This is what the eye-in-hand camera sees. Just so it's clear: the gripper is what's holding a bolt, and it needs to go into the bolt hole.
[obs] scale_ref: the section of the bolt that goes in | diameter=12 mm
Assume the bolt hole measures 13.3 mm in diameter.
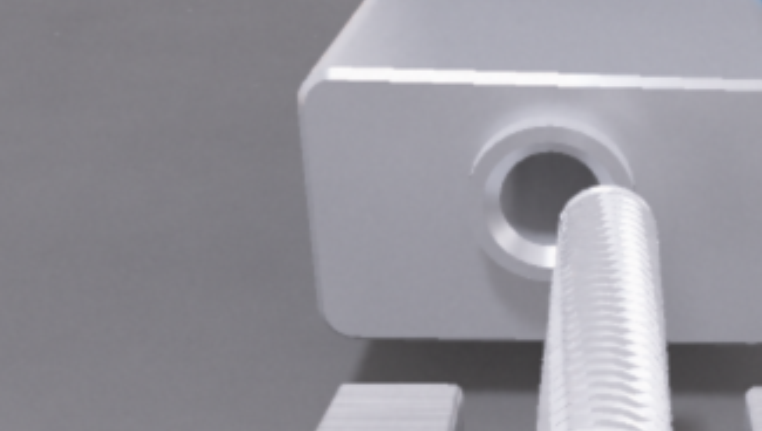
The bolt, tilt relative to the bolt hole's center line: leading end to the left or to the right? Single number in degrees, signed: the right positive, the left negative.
0.0

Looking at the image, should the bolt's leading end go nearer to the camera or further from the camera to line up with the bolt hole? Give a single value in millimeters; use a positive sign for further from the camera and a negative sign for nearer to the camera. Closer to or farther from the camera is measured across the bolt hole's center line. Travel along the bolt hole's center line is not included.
2.4

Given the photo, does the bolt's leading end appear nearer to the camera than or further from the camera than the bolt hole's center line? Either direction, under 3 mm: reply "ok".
ok

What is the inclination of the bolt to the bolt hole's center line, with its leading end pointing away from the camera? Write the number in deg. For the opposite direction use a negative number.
0.0

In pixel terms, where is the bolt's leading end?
(607, 229)

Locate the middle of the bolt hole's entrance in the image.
(550, 206)

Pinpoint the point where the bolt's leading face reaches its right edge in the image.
(655, 233)

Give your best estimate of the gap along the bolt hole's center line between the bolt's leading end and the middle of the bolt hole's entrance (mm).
11.4

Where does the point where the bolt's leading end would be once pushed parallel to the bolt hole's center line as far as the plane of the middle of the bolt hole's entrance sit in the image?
(608, 192)

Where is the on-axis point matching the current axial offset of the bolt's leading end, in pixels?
(546, 243)
